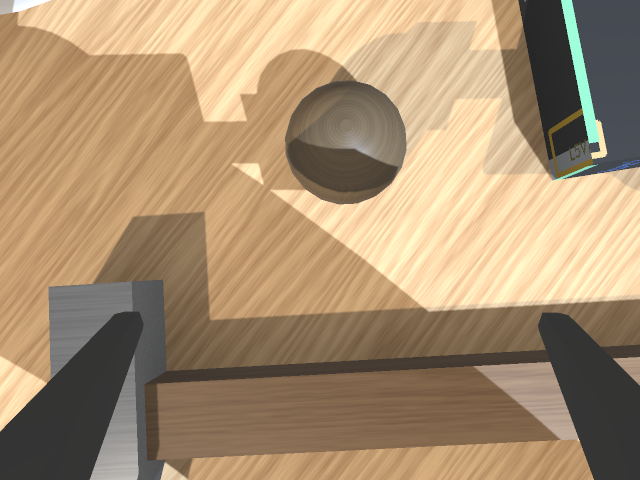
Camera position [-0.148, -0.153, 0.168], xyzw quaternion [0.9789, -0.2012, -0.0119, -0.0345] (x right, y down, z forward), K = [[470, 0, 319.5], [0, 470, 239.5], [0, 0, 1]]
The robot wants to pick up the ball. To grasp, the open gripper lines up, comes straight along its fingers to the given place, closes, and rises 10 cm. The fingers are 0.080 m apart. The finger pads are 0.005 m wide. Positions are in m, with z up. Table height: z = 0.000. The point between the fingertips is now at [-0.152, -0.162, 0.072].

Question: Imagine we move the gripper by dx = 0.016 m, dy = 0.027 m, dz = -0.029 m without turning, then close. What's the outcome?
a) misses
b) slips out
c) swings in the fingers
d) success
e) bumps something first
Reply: a

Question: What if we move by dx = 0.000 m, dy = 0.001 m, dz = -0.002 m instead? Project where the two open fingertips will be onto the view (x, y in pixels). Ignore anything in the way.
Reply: [144, 312] and [533, 313]

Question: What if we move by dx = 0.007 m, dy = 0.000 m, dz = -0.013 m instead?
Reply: [191, 300] and [543, 301]

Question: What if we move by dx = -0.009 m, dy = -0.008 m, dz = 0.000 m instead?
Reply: [115, 373] and [515, 376]
